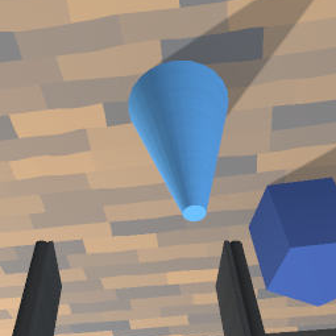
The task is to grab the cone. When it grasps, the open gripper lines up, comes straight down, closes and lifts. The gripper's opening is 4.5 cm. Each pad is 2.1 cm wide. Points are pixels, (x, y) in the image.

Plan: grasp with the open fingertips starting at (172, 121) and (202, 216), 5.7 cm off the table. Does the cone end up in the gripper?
Yes
